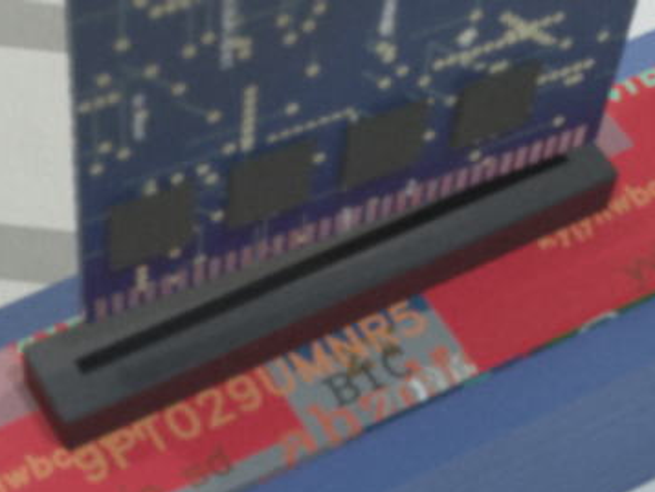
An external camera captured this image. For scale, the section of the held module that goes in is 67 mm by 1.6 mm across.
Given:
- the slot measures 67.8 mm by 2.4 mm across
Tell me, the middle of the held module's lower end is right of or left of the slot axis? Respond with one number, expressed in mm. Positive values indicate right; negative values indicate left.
1.3

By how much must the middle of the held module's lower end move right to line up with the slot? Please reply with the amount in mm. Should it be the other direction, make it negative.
-1.3

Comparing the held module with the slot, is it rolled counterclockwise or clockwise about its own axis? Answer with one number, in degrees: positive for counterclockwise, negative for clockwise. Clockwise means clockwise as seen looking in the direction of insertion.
-4

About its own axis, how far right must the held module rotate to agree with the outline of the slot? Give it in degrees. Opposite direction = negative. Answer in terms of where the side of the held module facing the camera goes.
4
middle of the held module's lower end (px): (346, 225)
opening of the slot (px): (331, 256)
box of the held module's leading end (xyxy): [89, 134, 587, 322]
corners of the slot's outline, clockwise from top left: (76, 358), (556, 148), (567, 161), (86, 374)
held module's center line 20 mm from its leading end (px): (363, 113)
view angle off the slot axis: 37°
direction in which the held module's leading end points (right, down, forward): [-0.04, 0.51, 0.86]
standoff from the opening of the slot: 6.4 mm
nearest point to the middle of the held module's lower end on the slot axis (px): (335, 223)
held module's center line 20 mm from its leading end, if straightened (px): (363, 112)
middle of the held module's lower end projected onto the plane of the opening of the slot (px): (342, 257)
